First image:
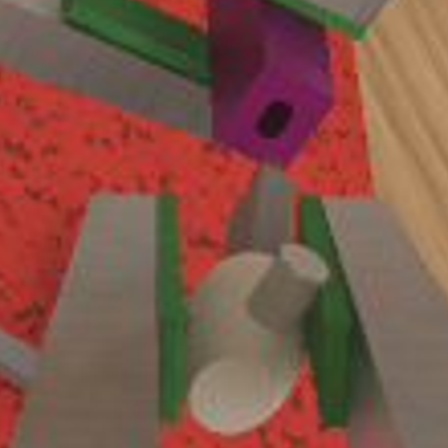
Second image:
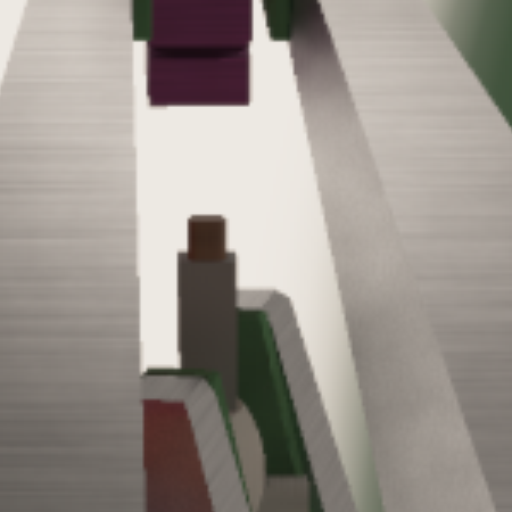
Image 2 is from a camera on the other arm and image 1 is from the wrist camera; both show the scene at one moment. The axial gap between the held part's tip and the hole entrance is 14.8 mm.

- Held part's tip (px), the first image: (266, 174)
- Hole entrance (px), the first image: (274, 120)
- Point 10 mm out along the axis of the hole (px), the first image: (279, 169)
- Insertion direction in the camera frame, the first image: [-0.03, -0.55, 0.83]
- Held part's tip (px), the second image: (207, 218)
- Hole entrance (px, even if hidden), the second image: (196, 88)
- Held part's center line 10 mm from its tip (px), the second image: (207, 301)
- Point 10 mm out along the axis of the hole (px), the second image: (195, 169)
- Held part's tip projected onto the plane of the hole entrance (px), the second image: (209, 98)
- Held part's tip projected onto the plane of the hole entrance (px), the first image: (259, 100)

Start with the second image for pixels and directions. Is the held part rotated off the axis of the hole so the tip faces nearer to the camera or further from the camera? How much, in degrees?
8.4° further

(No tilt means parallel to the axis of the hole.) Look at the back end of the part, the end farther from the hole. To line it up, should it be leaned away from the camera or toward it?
Away

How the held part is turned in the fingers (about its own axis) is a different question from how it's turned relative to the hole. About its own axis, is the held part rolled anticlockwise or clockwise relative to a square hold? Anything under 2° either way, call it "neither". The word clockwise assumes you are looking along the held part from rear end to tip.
Clockwise

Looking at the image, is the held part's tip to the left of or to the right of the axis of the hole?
Right

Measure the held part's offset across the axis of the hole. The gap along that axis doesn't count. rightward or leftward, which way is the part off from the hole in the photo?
rightward

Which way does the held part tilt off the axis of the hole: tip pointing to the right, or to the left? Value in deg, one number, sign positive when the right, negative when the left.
-1.3

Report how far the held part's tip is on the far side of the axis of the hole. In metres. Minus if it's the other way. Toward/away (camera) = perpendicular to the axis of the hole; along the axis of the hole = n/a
-0.003

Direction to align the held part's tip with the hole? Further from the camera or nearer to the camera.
Further
